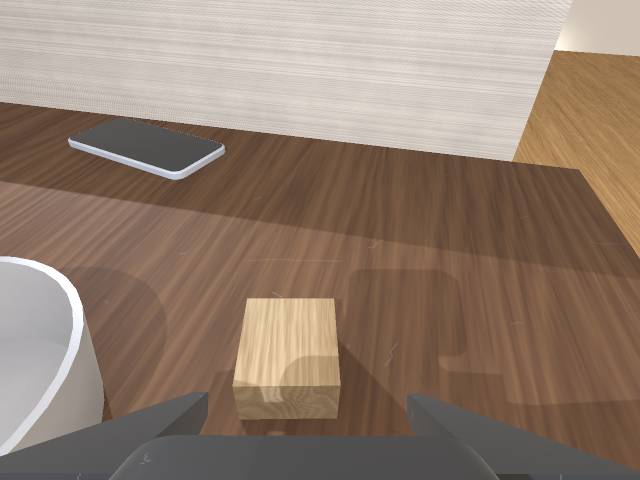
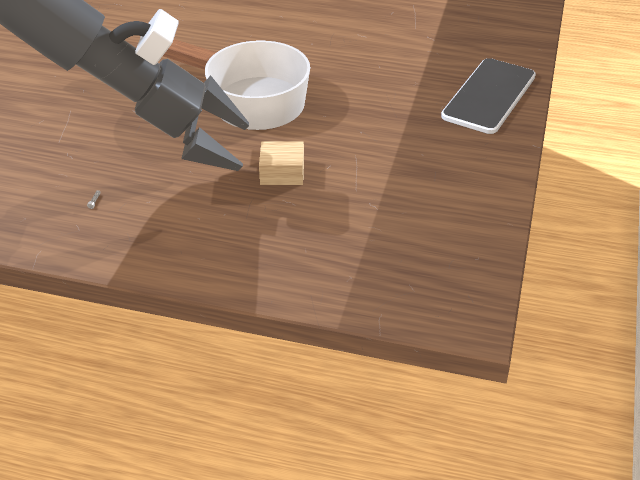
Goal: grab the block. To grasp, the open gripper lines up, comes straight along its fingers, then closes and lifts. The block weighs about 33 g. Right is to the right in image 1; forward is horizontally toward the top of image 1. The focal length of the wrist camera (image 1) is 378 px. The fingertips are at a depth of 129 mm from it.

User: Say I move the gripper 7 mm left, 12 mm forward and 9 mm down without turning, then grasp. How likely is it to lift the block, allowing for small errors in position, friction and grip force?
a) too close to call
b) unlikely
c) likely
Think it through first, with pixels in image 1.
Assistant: Open fingertips: [201, 384] and [379, 385]
Their height above the table: 33 mm
Way in: clear.
Between the pads: nothing. They close 7 mm short of it.
Answer: b

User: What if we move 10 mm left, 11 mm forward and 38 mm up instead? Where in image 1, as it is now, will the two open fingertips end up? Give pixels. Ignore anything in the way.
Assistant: [162, 303] and [389, 305]

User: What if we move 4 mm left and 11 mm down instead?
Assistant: [200, 419] and [390, 420]

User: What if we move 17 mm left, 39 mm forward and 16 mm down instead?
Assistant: [196, 337] and [348, 338]
